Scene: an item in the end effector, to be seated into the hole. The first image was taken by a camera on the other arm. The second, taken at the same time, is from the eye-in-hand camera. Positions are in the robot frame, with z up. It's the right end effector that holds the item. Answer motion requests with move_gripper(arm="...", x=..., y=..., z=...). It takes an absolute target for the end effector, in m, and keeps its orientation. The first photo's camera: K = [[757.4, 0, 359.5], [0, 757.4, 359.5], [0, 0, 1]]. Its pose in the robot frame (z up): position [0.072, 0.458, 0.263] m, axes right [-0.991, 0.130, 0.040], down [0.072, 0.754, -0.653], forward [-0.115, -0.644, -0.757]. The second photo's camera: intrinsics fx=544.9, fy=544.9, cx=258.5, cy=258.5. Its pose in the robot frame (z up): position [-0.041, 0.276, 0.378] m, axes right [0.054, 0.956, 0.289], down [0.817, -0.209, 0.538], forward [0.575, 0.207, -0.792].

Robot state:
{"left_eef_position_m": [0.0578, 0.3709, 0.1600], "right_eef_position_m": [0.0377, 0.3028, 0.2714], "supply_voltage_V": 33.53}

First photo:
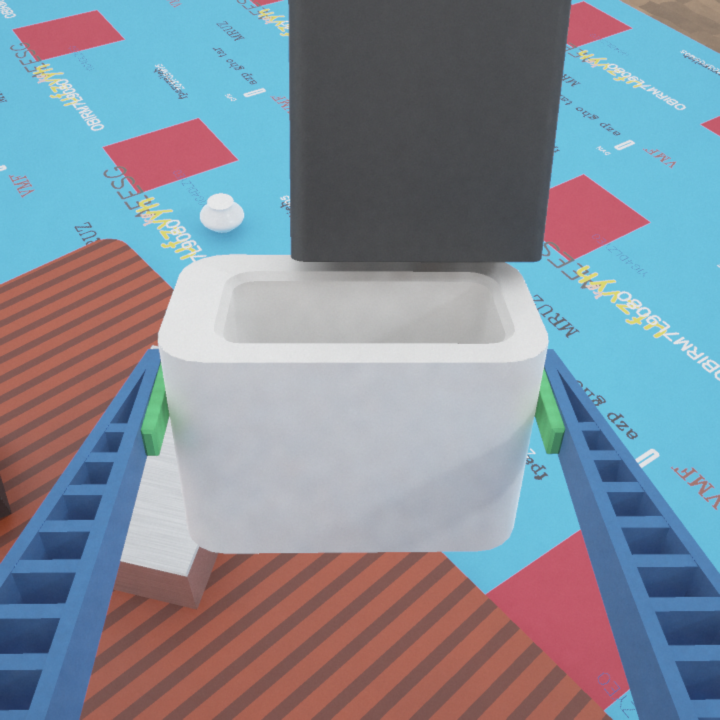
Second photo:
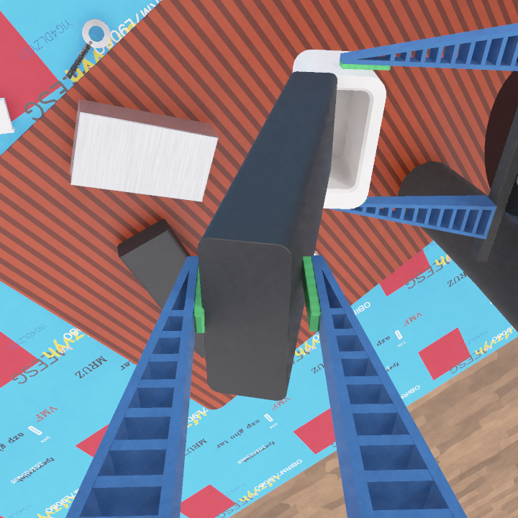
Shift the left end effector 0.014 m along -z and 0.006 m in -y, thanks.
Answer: move_gripper(arm="left", x=0.0578, y=0.3649, z=0.1460)
